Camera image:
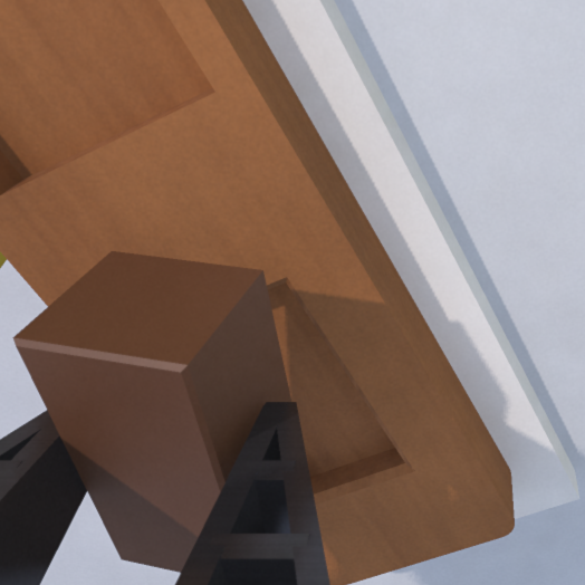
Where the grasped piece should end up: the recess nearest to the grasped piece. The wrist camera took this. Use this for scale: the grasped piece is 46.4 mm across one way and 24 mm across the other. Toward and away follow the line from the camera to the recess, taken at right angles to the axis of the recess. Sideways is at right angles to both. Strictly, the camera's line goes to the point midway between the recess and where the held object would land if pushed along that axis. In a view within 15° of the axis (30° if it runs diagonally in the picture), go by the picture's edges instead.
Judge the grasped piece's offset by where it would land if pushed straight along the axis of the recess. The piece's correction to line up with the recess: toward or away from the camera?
Away
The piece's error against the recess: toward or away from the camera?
Toward
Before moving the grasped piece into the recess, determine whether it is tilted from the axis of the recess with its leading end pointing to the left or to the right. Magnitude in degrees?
9° right
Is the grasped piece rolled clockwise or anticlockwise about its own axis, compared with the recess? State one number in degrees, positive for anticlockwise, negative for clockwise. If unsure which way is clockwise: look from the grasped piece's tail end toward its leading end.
-24
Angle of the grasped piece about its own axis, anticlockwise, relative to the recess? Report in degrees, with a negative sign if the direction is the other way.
-24
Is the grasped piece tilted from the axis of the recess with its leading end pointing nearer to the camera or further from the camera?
nearer
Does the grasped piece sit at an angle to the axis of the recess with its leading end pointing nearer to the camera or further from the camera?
nearer
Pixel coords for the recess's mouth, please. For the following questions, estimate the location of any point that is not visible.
(292, 405)
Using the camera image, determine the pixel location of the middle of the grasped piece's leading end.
(222, 376)
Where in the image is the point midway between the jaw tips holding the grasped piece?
(184, 427)
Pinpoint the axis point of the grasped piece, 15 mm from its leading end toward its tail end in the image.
(171, 446)
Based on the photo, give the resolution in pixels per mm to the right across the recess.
5.2
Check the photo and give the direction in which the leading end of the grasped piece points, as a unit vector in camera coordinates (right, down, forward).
[0.22, -0.56, 0.80]
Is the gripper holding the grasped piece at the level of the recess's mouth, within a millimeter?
no
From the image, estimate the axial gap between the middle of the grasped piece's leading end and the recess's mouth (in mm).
16.0
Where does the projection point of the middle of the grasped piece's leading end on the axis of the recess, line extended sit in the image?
(272, 465)
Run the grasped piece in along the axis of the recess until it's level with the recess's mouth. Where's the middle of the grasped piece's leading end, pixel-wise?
(248, 321)
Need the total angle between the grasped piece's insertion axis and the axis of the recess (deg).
14
